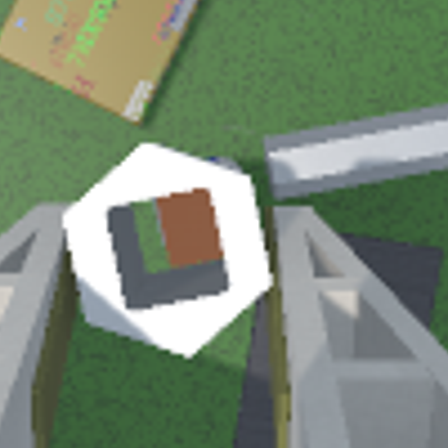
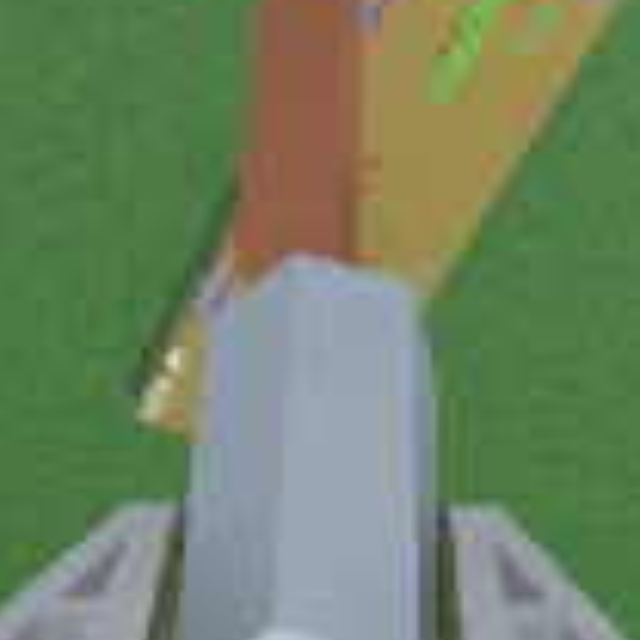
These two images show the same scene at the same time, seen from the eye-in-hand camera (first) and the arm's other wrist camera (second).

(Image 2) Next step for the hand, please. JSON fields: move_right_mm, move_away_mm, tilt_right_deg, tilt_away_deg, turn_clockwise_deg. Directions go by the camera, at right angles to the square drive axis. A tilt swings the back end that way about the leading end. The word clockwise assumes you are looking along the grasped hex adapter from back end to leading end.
{"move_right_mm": -2.5, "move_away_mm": -0.1, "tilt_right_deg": 0, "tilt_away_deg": 0, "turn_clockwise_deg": 0}
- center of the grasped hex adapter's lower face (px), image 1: [178, 226]
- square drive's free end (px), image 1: [199, 225]
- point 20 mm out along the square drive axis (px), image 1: [197, 232]
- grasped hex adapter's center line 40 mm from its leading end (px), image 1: [168, 247]
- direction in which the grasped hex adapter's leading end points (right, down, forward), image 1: [0.00, -0.07, 1.00]
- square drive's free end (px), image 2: [297, 274]
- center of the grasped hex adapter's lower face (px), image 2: [323, 345]
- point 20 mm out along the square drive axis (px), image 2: [289, 418]
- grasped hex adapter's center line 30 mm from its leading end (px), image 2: [313, 591]
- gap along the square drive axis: 10 mm
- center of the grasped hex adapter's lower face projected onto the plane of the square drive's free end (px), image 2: [325, 276]
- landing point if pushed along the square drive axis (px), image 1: [179, 223]
